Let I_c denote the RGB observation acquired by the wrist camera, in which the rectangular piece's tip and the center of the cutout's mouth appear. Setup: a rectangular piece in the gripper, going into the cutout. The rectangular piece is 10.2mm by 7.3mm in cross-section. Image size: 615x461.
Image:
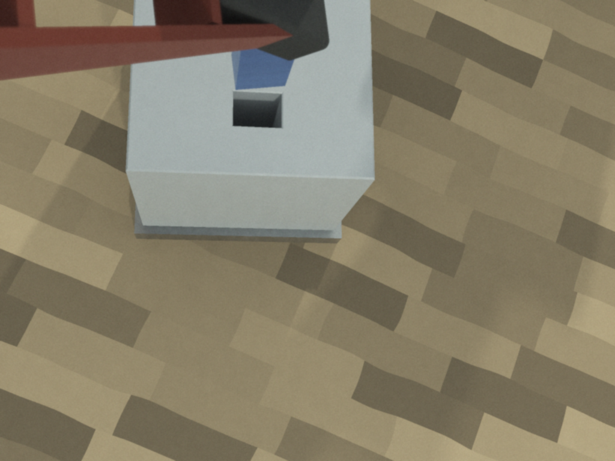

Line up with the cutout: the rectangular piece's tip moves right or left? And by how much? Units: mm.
1 mm right

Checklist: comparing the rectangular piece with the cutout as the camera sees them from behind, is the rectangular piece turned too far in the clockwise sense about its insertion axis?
No

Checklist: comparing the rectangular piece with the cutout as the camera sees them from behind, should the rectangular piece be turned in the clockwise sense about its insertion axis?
Yes

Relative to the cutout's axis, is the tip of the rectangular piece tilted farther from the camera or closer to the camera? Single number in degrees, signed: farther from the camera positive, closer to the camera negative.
6

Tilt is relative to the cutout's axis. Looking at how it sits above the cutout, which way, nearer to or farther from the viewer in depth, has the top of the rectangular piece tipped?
Toward the viewer

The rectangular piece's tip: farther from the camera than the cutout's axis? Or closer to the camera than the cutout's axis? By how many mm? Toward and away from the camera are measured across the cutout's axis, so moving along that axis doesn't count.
2 mm closer
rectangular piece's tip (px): [258, 70]
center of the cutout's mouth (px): [257, 109]
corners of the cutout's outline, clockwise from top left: [233, 90], [281, 93], [281, 127], [232, 125]
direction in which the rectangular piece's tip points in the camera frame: [-0.14, 0.11, 0.98]
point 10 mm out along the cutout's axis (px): [260, 92]
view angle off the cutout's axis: 22°
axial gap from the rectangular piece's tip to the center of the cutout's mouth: 25 mm
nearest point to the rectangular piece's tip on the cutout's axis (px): [266, 63]
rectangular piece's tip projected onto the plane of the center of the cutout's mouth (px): [249, 115]
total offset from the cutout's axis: 2 mm
